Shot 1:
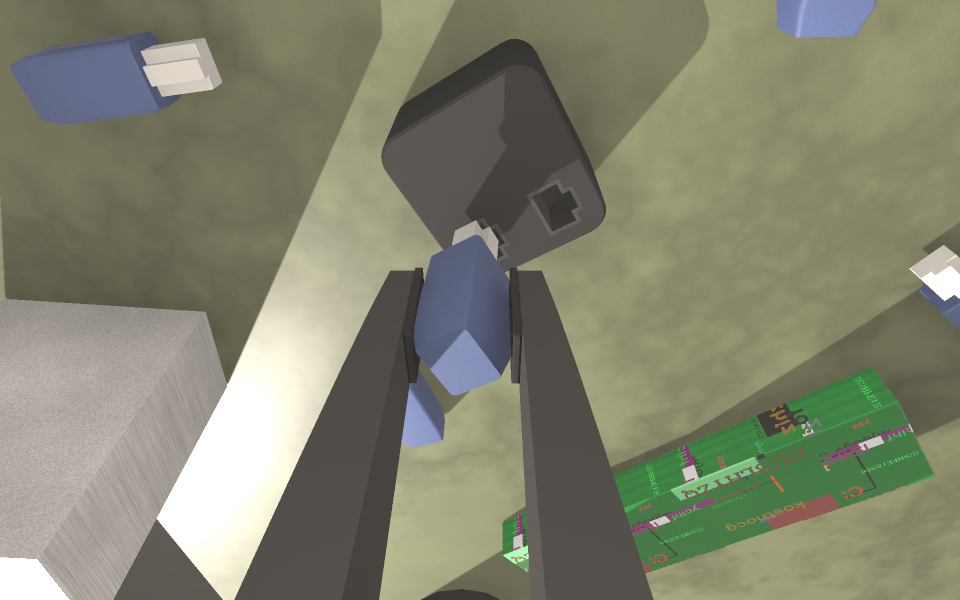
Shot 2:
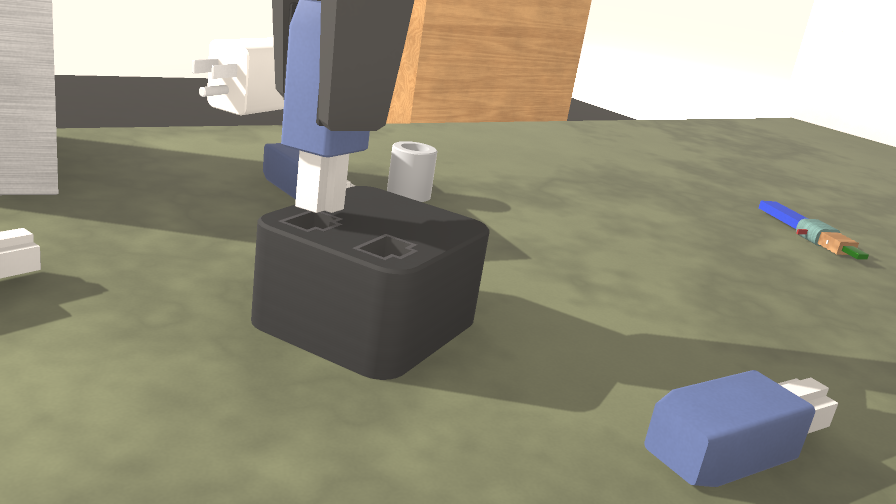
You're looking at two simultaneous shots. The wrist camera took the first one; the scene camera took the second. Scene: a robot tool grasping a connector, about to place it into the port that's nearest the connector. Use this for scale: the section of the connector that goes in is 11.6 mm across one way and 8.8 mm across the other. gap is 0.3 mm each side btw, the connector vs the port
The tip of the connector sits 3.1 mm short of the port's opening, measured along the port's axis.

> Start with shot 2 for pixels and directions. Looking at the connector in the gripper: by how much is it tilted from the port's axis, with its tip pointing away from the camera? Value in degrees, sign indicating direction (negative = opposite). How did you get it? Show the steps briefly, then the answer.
If it were straight, the connector would be seen about 71° from end-on
It's seen about 74° from end-on
Its back end leans 74 - 71 = 3° away from the camera, so its tip points toward the camera
So: -3
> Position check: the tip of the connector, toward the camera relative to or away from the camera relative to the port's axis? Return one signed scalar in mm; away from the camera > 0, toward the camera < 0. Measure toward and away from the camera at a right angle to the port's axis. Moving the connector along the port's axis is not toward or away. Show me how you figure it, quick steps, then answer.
Shot 2: tip at (320, 206), port at (311, 220)
Shot 1: tip at (476, 241), port at (482, 244)
Let g be the gap along the axis, d the offset away from shot 2's camera, and s the offset to the right in shot 2
s ≈ 1.9 mm
In shot 2 it looks 3.7 mm out along the axis: 0.94 g + 0.35 d = 3.7
In shot 1 it looks -1.5 mm across the axis (right is positive): -0.93 d + 0.37 s = -1.5
Solving: g = 3.1 mm, d = 2.4 mm
So: 2.4
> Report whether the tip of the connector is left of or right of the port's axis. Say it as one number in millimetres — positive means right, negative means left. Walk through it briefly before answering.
Tip at (320, 206), port at (311, 220)
Gap along the axis ≈ 3.1 mm
Pushed straight in, it lands at (319, 217)
Its miss has a component of 7.6 px right
Scale that way ≈ 4.02 px/mm
Offset = 7.6 / 4.02 = 1.9 mm
So: 1.9
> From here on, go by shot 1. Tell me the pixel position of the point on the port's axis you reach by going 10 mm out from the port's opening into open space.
(481, 263)
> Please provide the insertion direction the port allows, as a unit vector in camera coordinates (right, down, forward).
[0.02, -0.60, 0.80]
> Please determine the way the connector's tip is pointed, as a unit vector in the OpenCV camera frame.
[0.07, -0.58, 0.81]
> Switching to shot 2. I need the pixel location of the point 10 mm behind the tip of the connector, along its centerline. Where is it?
(323, 167)
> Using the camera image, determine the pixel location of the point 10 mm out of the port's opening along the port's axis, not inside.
(314, 182)
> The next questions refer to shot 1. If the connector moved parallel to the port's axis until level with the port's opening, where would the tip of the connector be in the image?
(476, 236)
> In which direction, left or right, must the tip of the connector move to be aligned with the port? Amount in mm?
1.5 mm right
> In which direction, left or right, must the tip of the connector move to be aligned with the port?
right
